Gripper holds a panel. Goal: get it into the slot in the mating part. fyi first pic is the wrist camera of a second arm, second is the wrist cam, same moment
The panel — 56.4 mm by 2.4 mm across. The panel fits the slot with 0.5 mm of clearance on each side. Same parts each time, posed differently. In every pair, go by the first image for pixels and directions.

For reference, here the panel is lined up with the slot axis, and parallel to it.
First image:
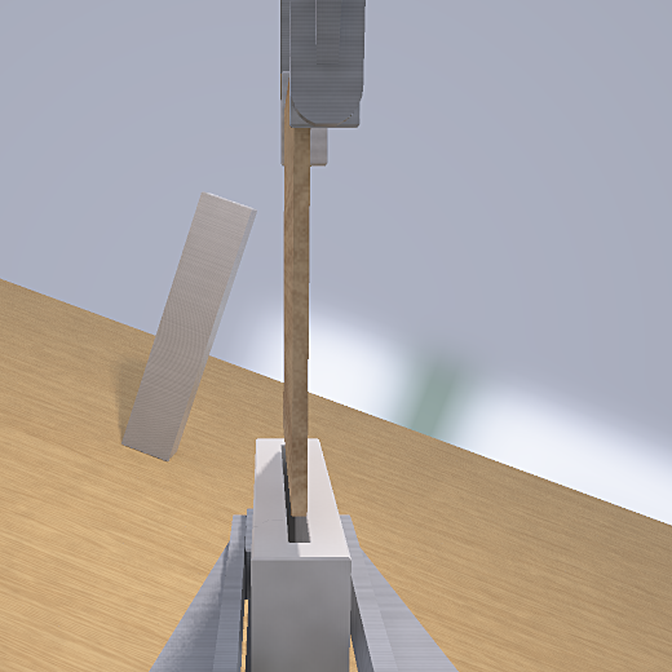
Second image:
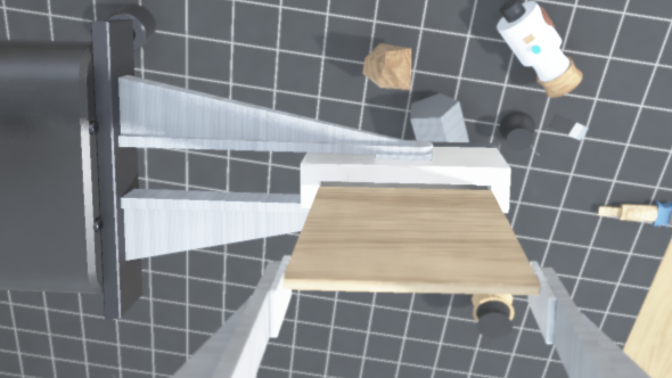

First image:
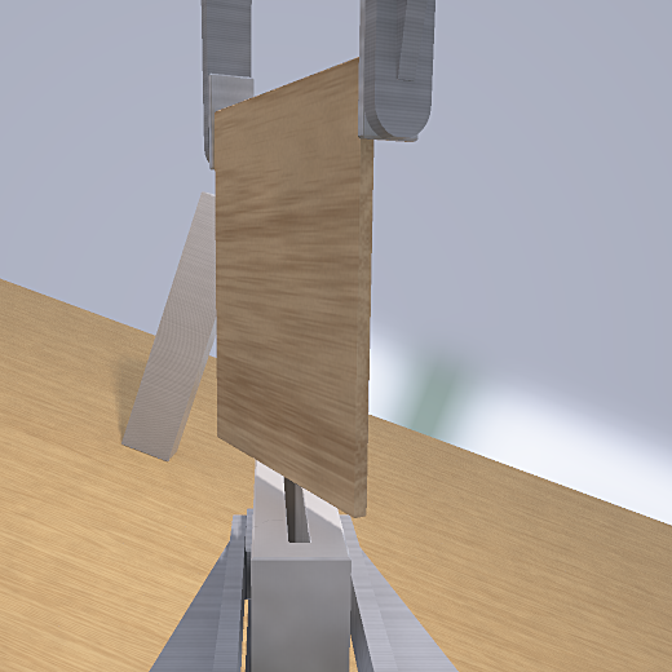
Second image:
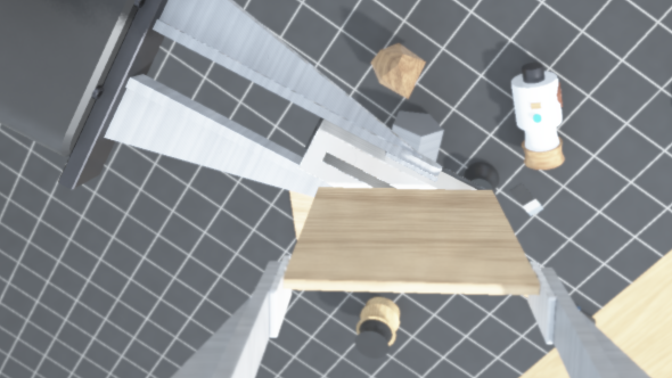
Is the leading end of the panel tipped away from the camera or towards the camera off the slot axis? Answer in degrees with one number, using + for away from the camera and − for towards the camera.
0
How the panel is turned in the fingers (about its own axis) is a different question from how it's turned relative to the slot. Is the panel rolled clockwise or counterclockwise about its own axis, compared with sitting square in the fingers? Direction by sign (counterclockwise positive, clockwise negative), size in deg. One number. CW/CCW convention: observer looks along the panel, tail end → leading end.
0
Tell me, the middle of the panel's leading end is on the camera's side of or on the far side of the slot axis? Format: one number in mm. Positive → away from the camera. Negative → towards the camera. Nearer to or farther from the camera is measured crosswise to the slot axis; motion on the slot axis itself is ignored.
-0.2
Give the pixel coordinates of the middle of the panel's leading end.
(279, 470)
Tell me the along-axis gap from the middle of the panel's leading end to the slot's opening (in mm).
2.8 mm

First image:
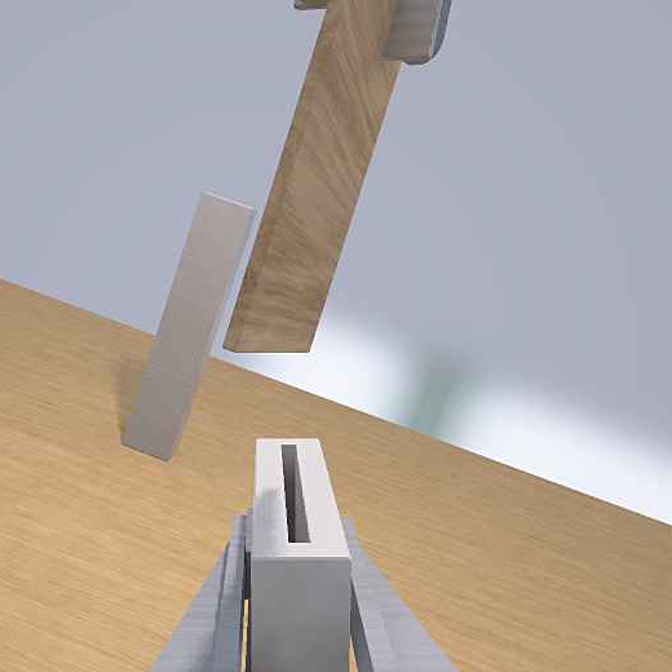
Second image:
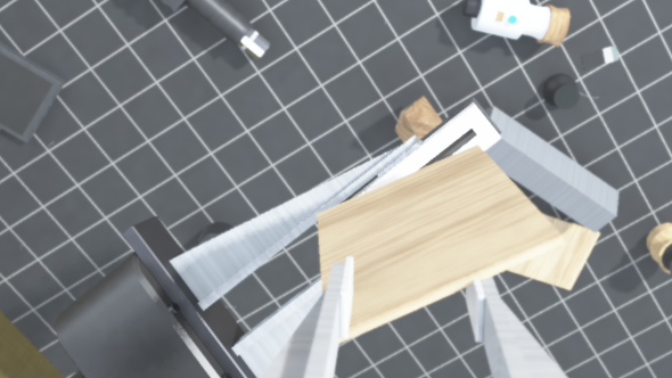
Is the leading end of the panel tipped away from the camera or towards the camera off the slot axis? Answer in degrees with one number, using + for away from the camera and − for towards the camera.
-4
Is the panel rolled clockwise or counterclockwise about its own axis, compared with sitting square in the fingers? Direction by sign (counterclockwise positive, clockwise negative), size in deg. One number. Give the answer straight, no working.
23
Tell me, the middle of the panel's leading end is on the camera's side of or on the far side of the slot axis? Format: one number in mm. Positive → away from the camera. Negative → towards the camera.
0.2
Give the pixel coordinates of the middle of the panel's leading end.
(273, 351)
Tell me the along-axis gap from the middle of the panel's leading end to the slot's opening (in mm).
26.2 mm

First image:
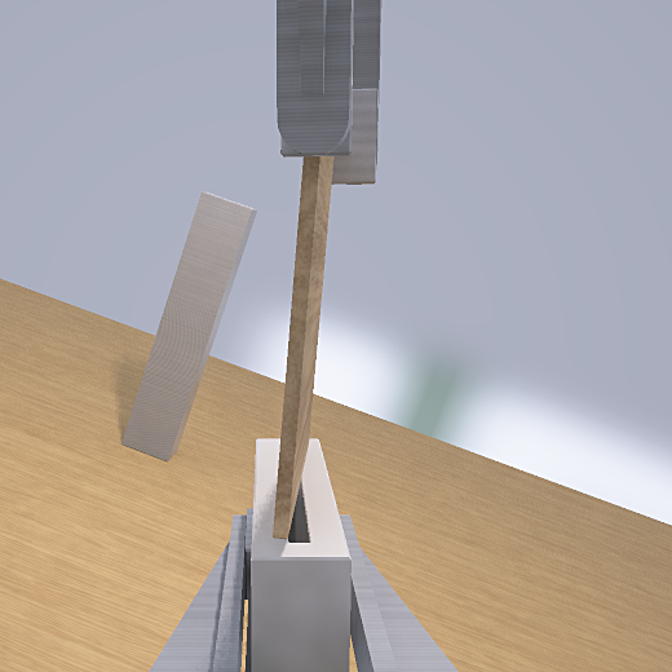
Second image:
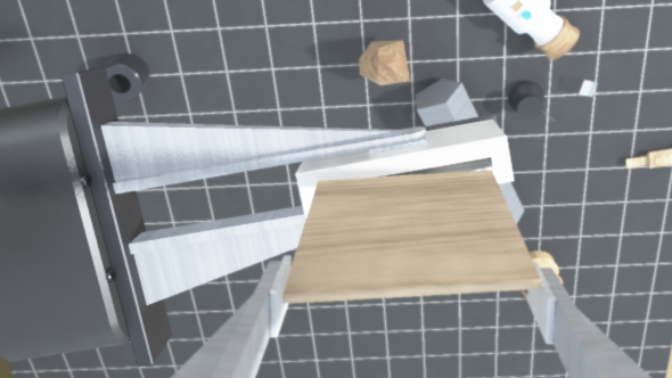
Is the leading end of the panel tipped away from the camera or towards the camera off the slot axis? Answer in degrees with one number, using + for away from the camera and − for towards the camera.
1
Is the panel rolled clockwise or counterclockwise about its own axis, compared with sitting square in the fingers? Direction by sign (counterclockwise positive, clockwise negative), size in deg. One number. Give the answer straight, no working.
5
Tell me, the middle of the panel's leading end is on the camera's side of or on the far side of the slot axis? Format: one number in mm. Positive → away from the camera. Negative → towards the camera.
0.1
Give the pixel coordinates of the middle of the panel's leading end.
(294, 482)
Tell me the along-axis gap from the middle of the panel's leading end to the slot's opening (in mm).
0.3 mm
